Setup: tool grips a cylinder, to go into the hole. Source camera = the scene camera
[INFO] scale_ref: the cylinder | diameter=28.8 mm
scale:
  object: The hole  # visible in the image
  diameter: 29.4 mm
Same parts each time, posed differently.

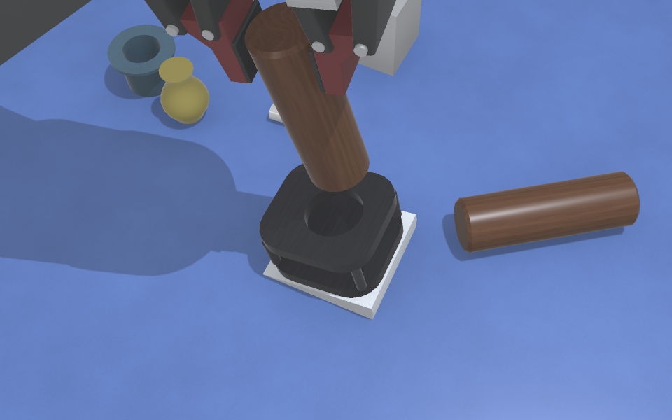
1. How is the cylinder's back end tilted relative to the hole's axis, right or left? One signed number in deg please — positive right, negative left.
-3

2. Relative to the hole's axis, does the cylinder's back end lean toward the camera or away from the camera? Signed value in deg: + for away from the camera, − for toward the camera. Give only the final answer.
-3

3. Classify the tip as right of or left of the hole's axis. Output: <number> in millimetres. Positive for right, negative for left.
9.4
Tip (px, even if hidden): (339, 168)

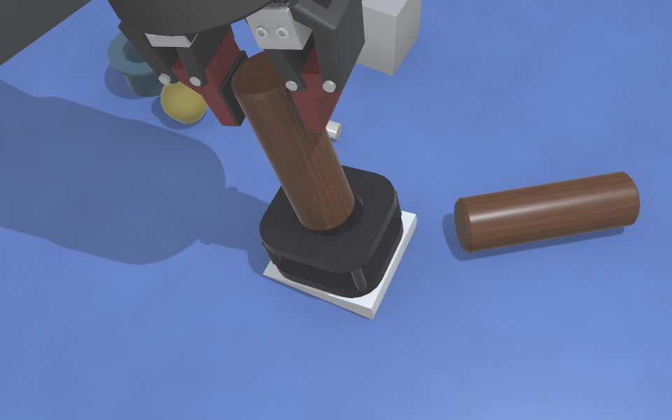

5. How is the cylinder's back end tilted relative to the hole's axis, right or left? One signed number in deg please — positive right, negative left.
-3

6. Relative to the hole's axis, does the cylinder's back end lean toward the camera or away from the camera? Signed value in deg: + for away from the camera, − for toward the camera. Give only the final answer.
3

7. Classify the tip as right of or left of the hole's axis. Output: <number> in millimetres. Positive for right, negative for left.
-2.8
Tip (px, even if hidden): (326, 208)

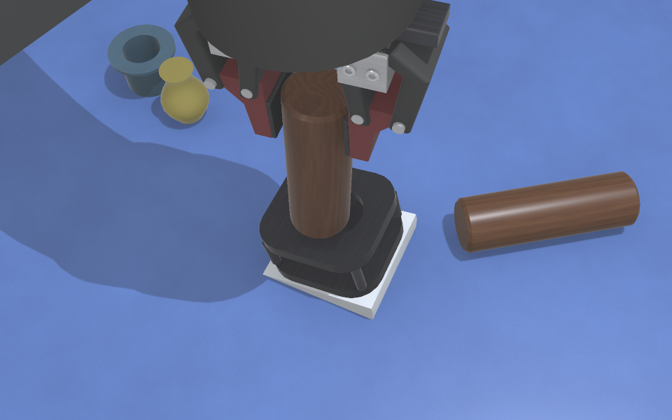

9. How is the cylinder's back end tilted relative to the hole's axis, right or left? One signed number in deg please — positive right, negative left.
11

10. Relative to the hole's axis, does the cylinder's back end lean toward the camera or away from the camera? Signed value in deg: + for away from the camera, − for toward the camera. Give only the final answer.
-8

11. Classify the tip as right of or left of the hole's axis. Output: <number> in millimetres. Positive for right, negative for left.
-6.8
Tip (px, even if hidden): (319, 214)

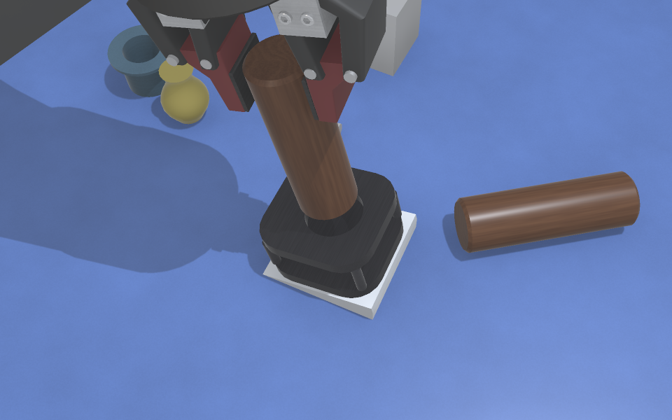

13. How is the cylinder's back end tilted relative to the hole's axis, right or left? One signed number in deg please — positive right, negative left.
0

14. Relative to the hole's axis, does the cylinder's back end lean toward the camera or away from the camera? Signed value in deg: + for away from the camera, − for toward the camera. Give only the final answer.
0

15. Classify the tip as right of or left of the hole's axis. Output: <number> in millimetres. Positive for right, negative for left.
0.0
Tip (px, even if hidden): (328, 197)

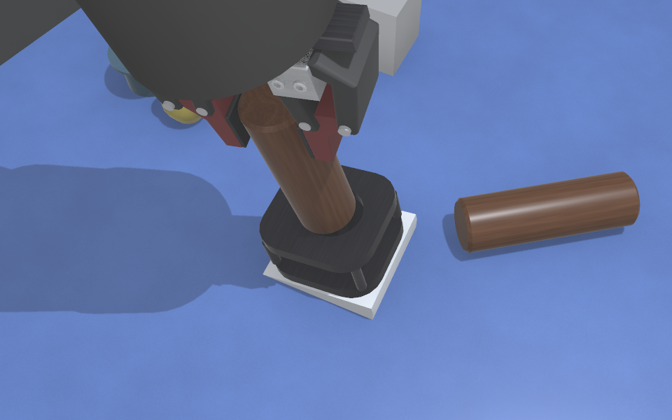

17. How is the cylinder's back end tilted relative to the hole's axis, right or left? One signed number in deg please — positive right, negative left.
-3

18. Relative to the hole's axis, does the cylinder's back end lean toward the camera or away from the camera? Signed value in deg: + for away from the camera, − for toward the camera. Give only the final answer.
-7

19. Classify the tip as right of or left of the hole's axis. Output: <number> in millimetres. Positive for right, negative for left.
-2.5
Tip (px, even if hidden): (327, 209)

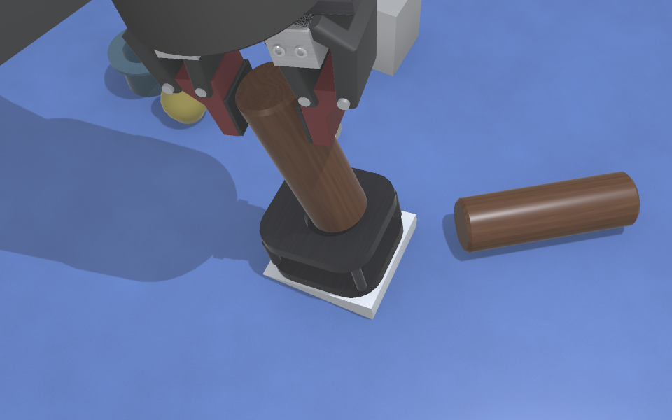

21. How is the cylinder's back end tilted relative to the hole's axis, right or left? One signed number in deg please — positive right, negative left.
-7

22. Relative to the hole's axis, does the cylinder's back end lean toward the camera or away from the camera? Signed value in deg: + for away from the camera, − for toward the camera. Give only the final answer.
0

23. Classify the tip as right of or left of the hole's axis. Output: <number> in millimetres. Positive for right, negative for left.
3.0
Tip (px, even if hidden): (339, 208)
